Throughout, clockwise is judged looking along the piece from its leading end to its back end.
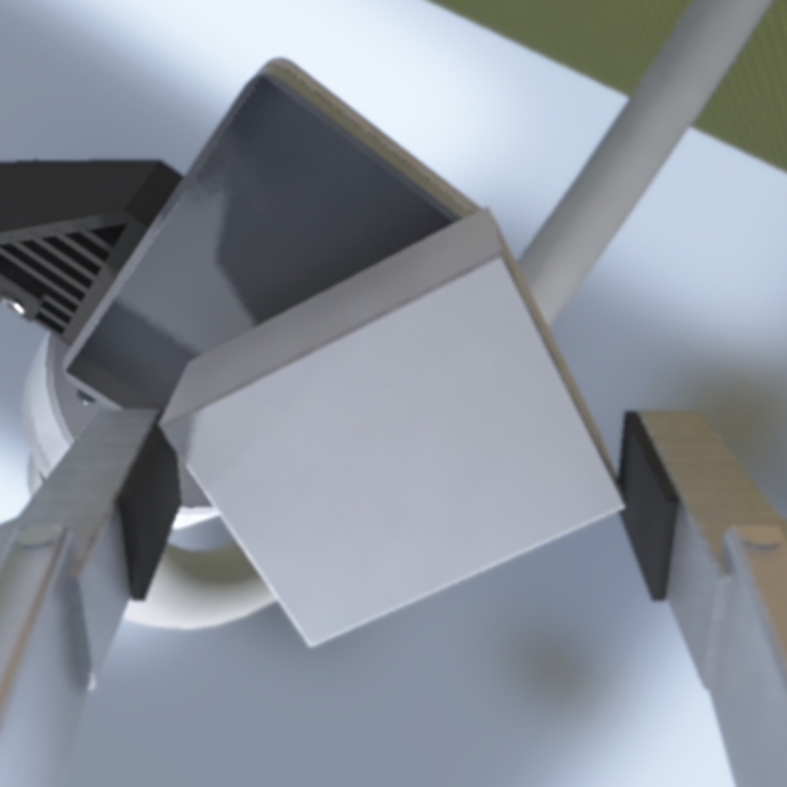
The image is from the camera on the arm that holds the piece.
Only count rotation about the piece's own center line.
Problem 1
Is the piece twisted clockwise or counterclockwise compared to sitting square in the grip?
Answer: clockwise
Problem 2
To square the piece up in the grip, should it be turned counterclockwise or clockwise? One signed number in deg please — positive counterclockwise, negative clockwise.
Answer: 27.9
